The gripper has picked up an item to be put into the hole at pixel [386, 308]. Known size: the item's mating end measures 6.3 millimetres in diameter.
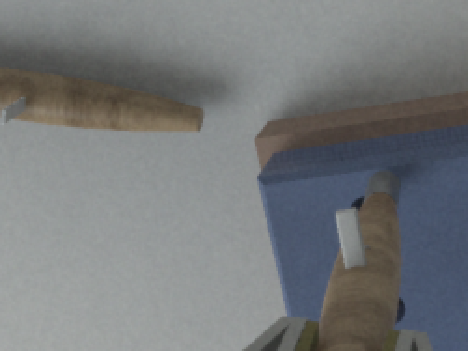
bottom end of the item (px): [384, 185]
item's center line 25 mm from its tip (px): [373, 241]
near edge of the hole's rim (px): [392, 292]
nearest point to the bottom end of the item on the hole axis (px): [385, 315]
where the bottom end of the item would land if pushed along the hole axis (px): [386, 180]
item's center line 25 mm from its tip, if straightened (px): [363, 241]
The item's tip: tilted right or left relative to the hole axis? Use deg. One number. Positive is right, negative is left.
-4
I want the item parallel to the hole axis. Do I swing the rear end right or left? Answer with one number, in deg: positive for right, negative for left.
-4
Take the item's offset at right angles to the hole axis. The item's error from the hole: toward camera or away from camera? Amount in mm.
Toward camera, 25.6 mm.
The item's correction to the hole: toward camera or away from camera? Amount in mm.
Away from camera, 25.6 mm.
